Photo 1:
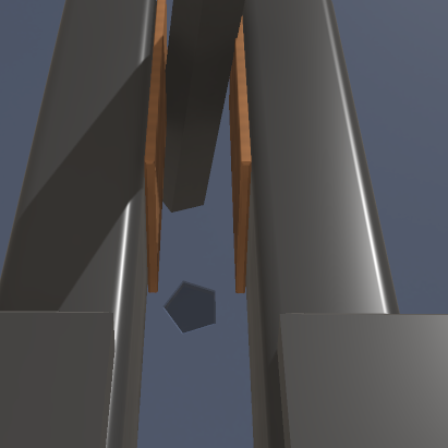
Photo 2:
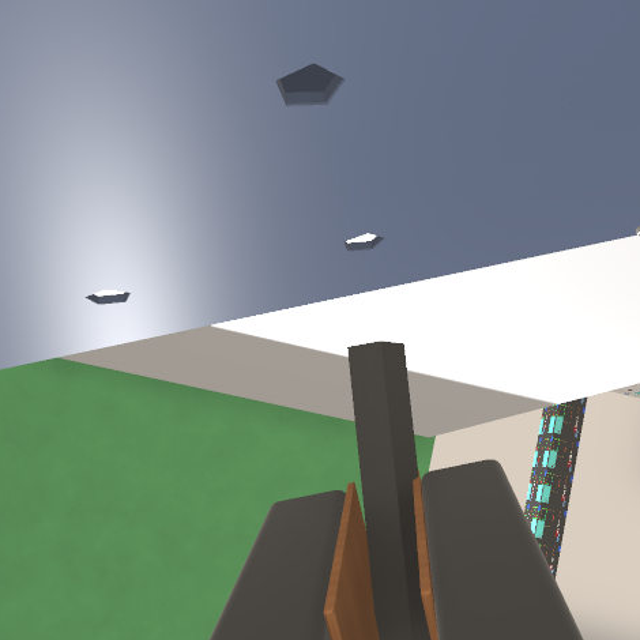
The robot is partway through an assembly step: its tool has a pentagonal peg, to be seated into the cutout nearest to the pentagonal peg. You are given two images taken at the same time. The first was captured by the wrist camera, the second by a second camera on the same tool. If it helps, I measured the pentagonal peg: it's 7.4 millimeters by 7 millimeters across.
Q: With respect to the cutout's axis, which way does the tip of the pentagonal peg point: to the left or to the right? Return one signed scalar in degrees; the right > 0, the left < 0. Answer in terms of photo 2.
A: 5

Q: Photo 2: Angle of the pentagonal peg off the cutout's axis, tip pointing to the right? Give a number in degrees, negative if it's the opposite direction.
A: 5

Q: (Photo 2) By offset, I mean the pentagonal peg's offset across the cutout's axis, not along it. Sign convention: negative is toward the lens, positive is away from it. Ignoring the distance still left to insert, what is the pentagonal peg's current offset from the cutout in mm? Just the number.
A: 3.4

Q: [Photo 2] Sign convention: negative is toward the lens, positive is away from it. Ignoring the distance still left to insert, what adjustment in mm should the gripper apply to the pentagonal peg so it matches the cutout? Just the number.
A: -3.4

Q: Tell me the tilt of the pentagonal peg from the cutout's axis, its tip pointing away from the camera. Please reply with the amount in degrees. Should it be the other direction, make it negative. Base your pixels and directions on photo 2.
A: -3

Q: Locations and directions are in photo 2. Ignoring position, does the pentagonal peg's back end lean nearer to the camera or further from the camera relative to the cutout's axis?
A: Further
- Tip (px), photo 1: (180, 188)
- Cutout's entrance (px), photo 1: (191, 307)
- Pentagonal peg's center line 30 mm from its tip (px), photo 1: (202, 53)
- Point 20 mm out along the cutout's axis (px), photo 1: (191, 257)
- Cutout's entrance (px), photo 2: (309, 87)
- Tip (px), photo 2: (374, 347)
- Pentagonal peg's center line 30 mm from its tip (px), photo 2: (399, 583)
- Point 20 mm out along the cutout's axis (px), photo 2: (337, 231)
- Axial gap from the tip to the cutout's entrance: 34.7 mm
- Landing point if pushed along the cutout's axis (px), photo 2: (326, 100)
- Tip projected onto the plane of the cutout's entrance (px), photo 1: (182, 286)

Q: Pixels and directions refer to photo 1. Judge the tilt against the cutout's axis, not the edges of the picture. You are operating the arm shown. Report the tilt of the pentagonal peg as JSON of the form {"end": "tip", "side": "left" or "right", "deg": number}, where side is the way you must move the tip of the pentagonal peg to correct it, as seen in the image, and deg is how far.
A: {"end": "tip", "side": "right", "deg": 5}

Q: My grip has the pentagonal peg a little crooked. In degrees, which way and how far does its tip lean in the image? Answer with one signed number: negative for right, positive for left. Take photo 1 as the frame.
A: 5°

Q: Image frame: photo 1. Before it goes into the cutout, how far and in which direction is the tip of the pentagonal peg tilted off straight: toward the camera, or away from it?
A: 3° toward the camera

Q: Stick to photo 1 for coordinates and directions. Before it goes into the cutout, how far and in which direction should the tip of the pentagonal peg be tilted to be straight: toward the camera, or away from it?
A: 3° away from the camera
